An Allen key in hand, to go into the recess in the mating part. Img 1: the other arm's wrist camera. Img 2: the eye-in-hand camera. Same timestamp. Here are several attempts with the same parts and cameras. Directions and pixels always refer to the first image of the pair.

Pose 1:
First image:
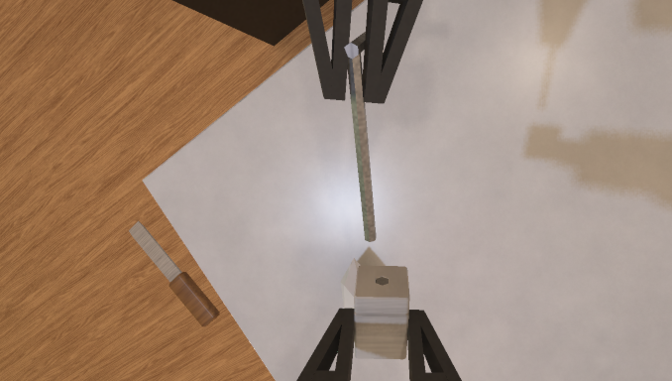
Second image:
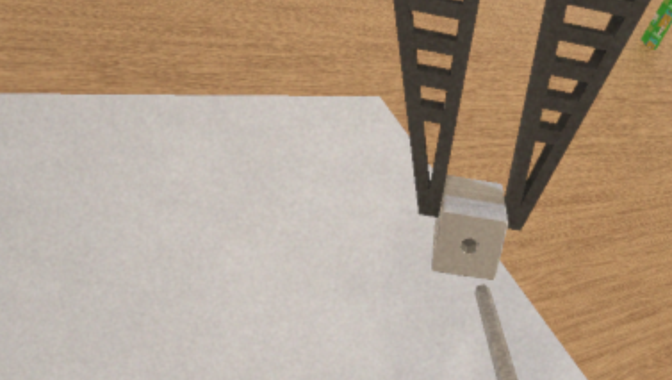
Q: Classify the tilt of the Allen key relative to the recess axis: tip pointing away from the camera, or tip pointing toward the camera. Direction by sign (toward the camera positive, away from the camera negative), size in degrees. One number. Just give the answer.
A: -5
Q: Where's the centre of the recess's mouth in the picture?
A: (382, 280)
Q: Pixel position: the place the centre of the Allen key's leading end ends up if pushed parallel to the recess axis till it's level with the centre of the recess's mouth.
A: (370, 271)

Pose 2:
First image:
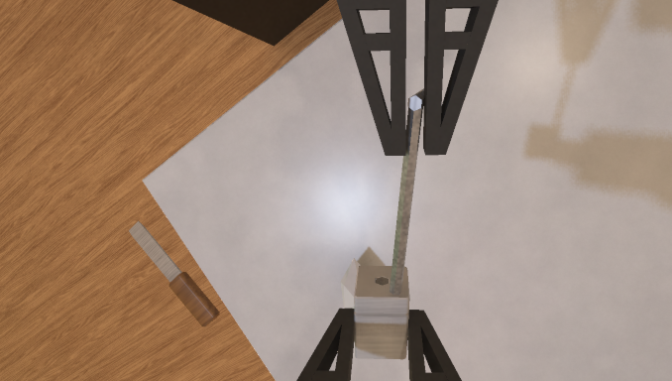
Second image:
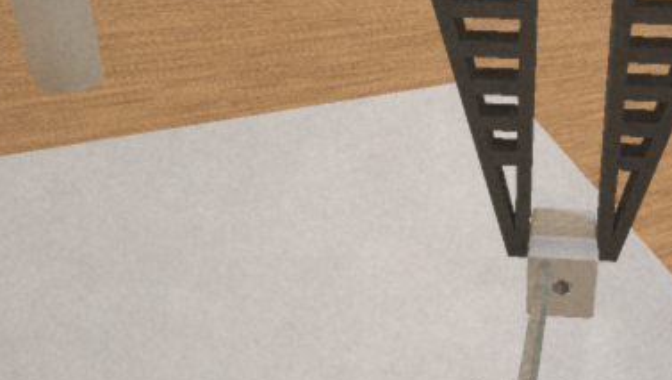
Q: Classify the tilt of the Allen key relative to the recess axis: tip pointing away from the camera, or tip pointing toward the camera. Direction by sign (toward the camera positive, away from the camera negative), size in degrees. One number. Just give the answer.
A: 0
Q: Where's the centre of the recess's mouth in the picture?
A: (382, 280)
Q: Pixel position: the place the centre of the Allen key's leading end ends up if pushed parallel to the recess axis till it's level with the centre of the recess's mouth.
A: (395, 292)

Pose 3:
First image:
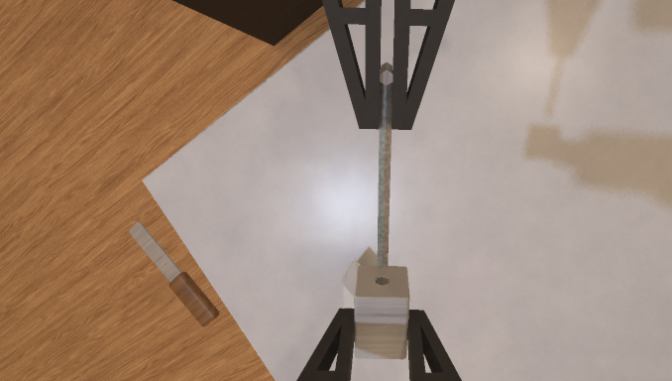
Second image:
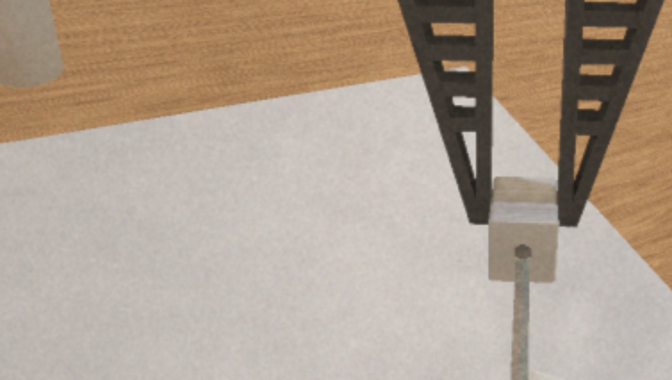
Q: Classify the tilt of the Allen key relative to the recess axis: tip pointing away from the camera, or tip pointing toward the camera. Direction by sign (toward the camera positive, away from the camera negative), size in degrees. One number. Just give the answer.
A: 0
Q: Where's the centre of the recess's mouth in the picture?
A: (382, 280)
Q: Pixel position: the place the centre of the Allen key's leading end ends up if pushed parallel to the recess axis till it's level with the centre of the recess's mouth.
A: (382, 280)

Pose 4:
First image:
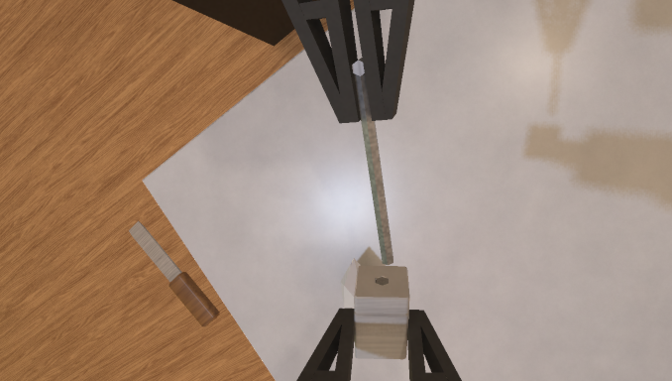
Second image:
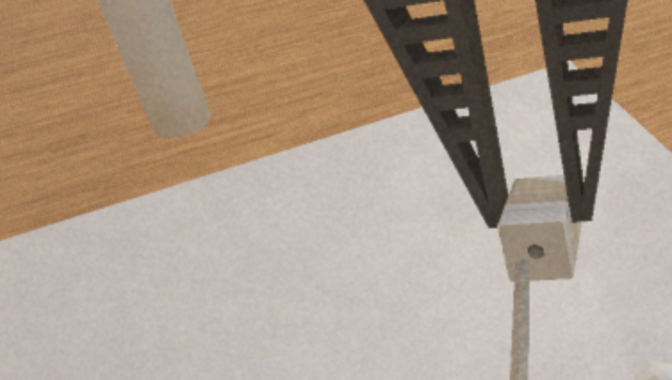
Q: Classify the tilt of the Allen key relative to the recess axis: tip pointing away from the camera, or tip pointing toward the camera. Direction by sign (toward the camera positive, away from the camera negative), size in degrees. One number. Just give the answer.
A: 0
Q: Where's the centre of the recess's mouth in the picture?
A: (382, 280)
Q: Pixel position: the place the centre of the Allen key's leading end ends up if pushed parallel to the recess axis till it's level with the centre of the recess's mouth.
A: (387, 284)

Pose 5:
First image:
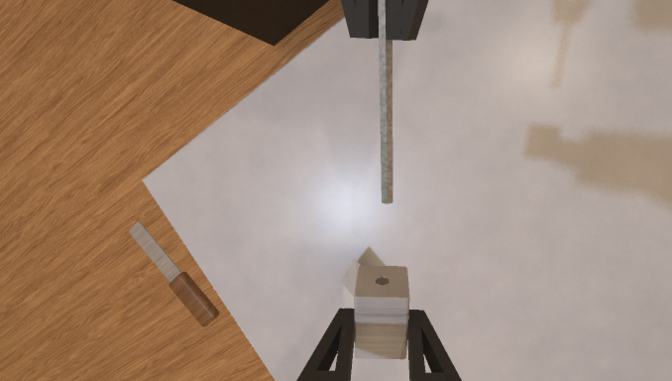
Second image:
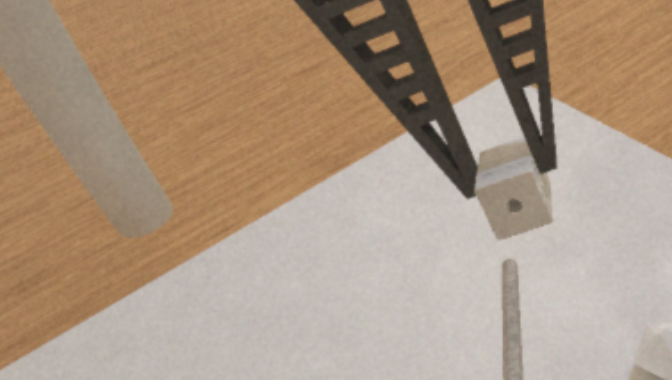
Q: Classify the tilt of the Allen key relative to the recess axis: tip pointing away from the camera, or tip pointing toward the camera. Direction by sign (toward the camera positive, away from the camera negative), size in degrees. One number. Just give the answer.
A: 1
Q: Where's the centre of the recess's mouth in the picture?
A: (382, 280)
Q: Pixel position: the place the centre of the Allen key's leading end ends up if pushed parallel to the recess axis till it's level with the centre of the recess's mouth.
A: (385, 279)

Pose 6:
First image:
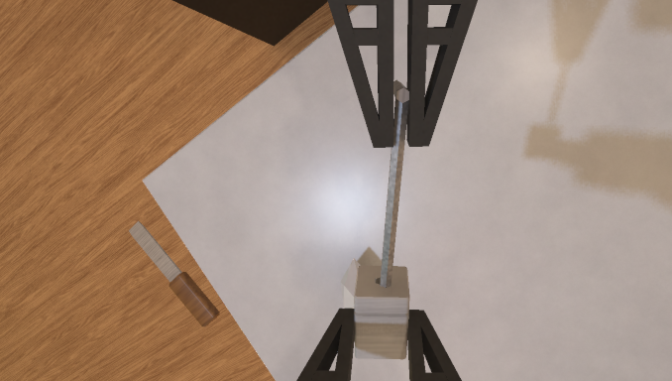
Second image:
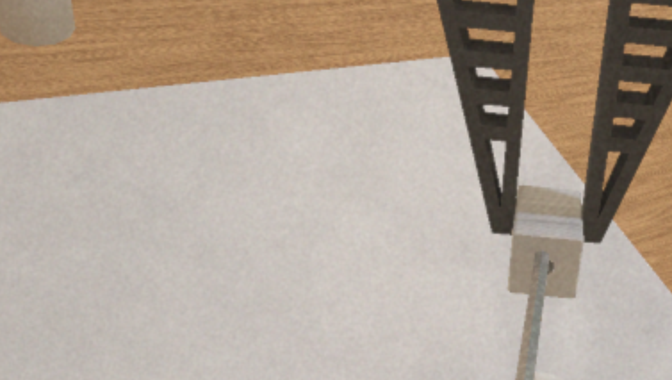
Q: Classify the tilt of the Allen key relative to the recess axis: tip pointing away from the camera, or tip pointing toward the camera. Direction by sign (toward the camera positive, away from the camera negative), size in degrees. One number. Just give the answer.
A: 3
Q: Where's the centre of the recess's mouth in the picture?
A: (382, 280)
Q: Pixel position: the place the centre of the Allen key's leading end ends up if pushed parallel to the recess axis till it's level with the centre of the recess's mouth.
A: (385, 287)
